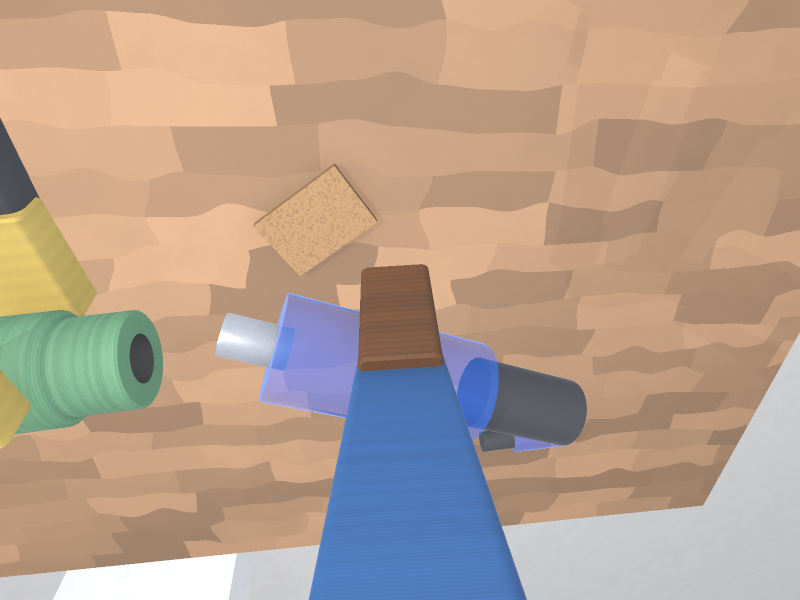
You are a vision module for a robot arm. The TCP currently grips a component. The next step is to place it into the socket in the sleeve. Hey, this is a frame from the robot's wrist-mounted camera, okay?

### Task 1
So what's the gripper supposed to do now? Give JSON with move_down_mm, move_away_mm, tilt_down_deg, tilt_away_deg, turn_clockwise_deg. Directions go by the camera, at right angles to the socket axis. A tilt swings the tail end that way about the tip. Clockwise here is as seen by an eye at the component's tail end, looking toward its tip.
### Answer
{"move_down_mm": 2.7, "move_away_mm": -3.0, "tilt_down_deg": -21, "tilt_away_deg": -13, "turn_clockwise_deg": 0}
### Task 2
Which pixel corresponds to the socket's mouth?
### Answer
(142, 358)
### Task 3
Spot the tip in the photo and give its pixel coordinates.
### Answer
(221, 334)
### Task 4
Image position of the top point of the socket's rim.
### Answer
(139, 333)
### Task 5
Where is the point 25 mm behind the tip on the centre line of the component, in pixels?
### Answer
(348, 363)
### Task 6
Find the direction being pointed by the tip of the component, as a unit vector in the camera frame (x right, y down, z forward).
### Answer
[-0.93, -0.25, -0.27]
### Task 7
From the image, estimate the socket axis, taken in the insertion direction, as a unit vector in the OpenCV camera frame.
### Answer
[-0.99, 0.12, -0.08]
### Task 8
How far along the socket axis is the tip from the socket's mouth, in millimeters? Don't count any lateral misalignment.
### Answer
13 mm
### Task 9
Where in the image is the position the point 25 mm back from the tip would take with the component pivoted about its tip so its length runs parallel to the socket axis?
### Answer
(353, 317)
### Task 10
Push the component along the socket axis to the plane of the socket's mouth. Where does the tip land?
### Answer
(148, 342)
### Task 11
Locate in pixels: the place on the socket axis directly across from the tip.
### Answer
(217, 349)
